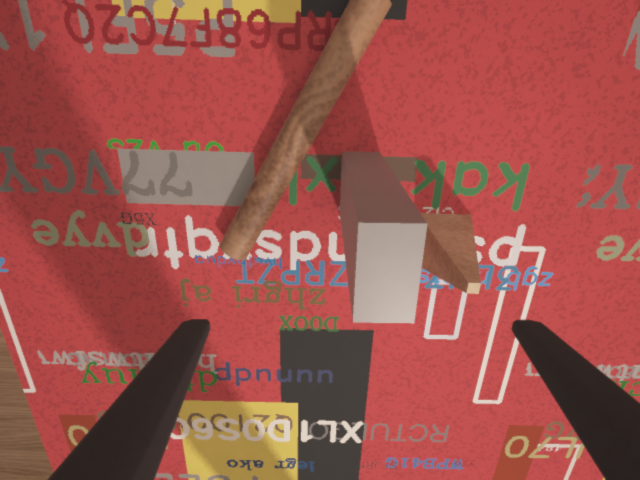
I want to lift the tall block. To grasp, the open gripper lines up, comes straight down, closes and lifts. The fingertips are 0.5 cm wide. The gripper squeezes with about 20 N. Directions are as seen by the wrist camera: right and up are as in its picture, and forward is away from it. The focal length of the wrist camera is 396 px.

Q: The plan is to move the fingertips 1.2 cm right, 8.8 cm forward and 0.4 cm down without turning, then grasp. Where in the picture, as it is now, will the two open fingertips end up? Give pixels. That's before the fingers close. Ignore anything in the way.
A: (286, 293) and (446, 293)

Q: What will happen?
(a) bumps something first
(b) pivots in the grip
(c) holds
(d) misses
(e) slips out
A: d
